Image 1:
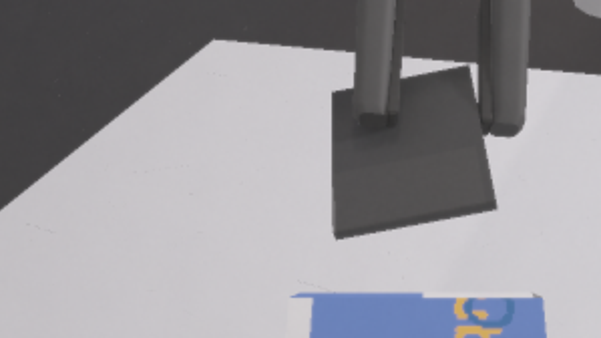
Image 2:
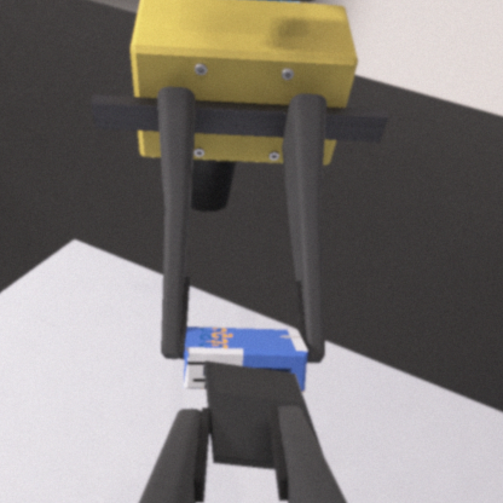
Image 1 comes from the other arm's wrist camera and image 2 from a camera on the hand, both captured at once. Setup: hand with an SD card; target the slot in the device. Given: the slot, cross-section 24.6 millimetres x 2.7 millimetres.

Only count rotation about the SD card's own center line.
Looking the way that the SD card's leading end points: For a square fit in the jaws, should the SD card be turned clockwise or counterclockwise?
Counterclockwise
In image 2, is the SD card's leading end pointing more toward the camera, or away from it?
Away
